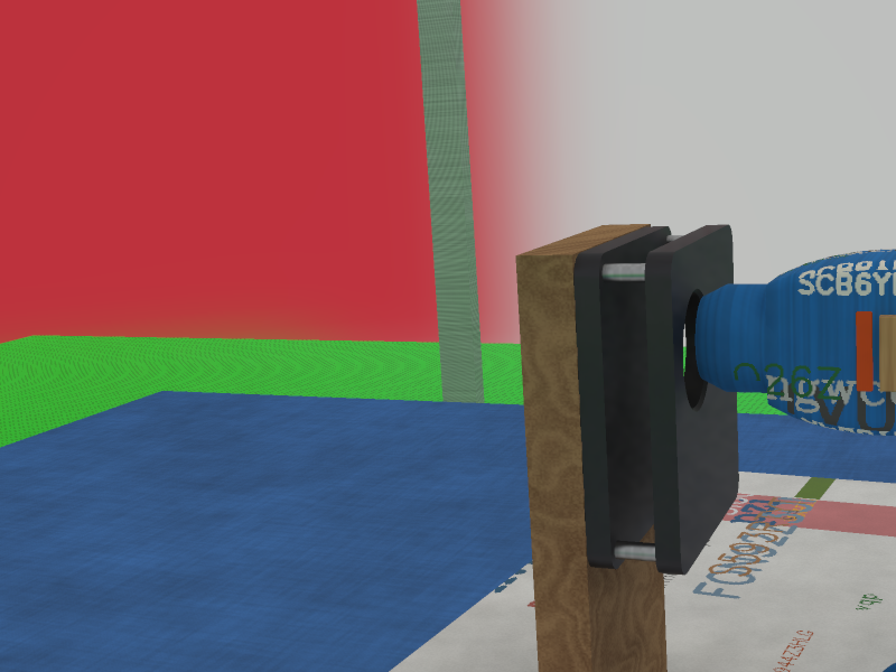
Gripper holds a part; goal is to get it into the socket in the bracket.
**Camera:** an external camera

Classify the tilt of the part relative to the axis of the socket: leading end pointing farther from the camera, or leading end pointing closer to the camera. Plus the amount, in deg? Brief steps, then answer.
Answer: If it were straight, the part would be seen about 78° from end-on
It's seen about 78° from end-on
Its tail end leans 78 - 78 = 0°
Answer: 0°
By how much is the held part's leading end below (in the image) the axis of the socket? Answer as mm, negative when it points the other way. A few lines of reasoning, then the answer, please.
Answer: Leading end at (704, 337), socket at (697, 350)
Gap along the axis ≈ 2.1 mm
Pushed straight in, it lands at (697, 337)
Its miss has a component of 12.5 px up in the image
Scale that way ≈ 3.62 px/mm
Offset = 12.5 / 3.62 = 3.5 mm
Answer: -3.5
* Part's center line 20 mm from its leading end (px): (778, 338)
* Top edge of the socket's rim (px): (697, 292)
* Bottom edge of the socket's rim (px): (696, 408)
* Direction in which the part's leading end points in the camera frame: [-0.92, -0.01, 0.40]
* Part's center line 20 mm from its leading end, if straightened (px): (778, 338)
